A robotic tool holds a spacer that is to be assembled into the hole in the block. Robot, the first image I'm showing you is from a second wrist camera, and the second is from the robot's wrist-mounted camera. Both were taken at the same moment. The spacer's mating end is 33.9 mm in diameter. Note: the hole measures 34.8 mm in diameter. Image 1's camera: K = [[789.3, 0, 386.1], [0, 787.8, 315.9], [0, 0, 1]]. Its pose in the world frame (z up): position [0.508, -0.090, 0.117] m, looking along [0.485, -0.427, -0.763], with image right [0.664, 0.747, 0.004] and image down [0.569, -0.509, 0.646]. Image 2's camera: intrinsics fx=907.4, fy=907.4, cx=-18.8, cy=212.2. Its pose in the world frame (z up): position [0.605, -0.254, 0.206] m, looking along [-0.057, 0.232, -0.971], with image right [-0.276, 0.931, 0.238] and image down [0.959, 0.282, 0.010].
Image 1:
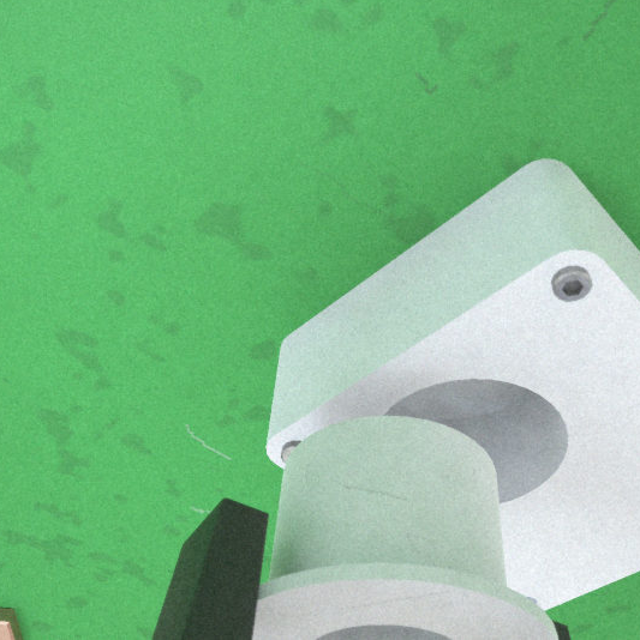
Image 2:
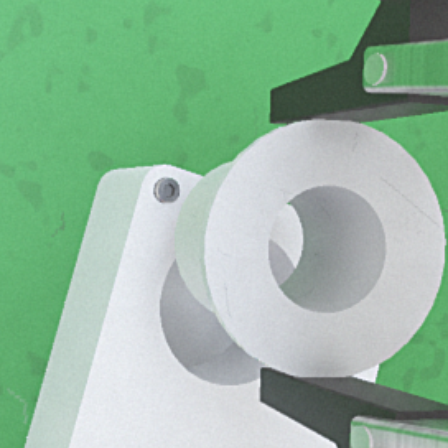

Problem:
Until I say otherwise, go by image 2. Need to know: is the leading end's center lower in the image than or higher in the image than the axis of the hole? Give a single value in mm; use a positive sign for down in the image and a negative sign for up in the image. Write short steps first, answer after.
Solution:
Leading end at [252, 240], hole at [233, 306]
Gap along the axis ≈ 11.9 mm
Pushed straight in, it lands at [223, 238]
Its miss has a component of 66.2 px up in the image
Scale that way ≈ 4.58 px/mm
Offset = 66.2 / 4.58 = 14.5 mm
Final answer: -14.5

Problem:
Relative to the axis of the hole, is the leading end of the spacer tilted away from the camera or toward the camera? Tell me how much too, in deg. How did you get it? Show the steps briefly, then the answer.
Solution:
If it were straight, the spacer would be seen about 30° from end-on
It's seen about 27° from end-on
Its back end leans 30 - 27 = 3° toward the camera, so its leading end points away from the camera
Final answer: 3° away

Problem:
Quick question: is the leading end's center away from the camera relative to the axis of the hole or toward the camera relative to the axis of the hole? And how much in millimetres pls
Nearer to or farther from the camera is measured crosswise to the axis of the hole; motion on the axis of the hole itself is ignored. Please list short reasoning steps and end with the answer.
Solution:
Image 2: leading end at [252, 240], hole at [233, 306]
Image 1: leading end at [389, 482], hole at [468, 449]
Let g be the gap along the axis, d the offset away from image 2's camera, and s the offset downward in image 2
s ≈ -14.5 mm
In image 2 it looks 1.1 mm out along the axis: 0.5 g + 0.86 d + 0.06 s = 1.1
In image 1 it looks 4.1 mm out along the axis: 0.77 g - 0.43 d + 0.48 s = 4.1
Solving: g = 11.8 mm, d = -4.6 mm
Final answer: 4.6 mm toward
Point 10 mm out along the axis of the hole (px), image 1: [473, 495]
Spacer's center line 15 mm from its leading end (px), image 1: [388, 569]
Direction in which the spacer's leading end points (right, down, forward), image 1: [0.02, -0.70, 0.72]
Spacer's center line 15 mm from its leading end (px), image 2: [289, 244]
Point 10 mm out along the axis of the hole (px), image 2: [257, 311]
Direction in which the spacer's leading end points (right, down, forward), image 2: [-0.17, -0.02, 0.99]
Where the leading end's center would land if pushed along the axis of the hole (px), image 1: [389, 426]

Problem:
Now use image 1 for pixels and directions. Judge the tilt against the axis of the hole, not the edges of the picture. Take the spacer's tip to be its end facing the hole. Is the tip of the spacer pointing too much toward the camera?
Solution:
Yes

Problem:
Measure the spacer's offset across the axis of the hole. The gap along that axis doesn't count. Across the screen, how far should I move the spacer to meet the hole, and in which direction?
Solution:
13.4 mm to the right

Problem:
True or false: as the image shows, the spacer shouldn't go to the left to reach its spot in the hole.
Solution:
True
